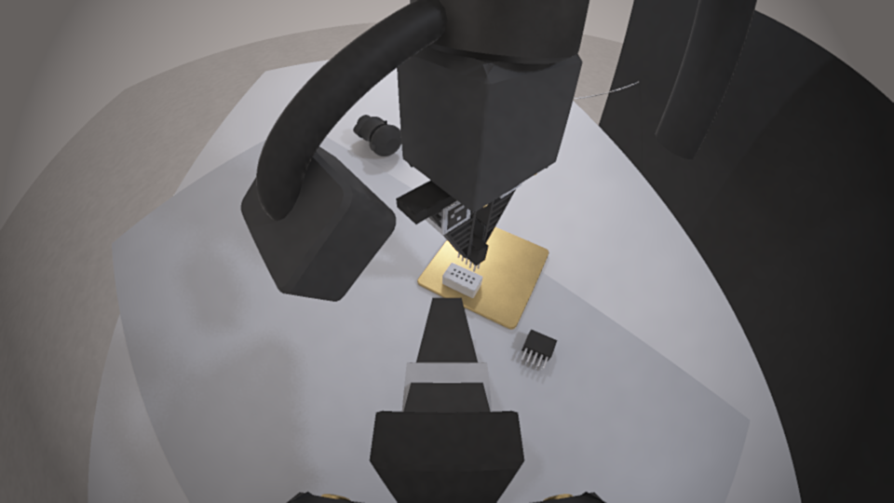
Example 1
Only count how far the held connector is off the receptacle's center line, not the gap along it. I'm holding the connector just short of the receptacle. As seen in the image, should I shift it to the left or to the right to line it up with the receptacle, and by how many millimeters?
To the left, 2 mm
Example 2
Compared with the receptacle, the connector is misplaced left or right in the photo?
Right
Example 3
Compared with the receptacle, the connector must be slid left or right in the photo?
Left
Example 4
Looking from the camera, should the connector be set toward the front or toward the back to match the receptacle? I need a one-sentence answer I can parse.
It should be set toward the back.
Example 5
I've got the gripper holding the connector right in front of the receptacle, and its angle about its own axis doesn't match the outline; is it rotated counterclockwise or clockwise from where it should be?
It's rotated 20° clockwise from where it should be.
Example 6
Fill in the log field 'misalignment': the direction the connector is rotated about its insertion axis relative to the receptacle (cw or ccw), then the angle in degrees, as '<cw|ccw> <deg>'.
cw 20
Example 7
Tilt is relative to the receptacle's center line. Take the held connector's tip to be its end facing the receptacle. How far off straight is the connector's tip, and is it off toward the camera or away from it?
3°, toward the camera
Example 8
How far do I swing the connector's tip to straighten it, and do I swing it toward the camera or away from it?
3°, away from the camera
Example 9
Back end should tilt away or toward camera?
toward
